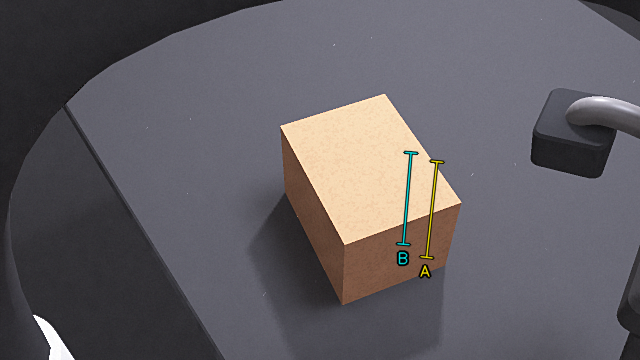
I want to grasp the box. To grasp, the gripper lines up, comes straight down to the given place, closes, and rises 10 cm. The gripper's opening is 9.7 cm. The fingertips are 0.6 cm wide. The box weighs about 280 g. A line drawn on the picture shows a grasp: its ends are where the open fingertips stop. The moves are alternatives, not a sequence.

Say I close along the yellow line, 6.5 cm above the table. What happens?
It slips out as the fingers close.

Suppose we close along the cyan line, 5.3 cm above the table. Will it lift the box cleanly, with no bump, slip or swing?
No
